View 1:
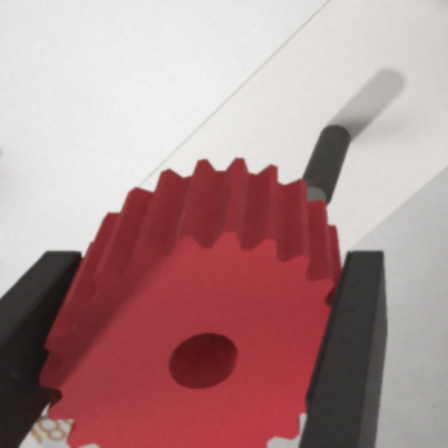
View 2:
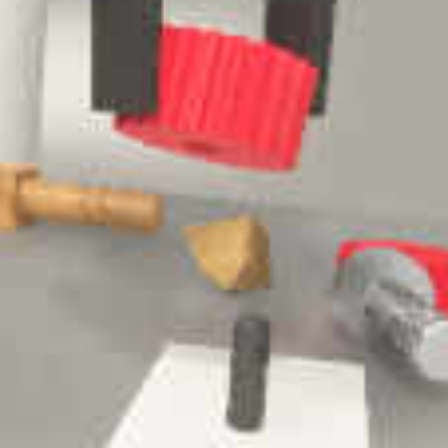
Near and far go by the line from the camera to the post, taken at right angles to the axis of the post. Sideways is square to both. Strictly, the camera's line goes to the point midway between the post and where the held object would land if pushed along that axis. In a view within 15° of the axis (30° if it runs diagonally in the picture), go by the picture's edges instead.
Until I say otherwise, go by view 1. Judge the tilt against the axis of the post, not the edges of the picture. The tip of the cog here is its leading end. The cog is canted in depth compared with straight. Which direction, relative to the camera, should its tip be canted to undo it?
Toward the camera
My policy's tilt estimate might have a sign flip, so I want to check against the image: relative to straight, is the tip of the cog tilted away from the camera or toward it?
The tip is tilted away from the camera.
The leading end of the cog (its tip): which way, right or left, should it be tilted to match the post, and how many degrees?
Right, 12°
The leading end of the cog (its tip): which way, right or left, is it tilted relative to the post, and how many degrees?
Left, 12°
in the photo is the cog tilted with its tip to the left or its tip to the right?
left
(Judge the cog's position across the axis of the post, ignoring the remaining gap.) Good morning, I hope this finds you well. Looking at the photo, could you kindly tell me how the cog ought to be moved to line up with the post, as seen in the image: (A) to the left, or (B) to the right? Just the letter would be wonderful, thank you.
B
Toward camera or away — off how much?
10 mm toward the camera.
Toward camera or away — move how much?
10 mm away from the camera.
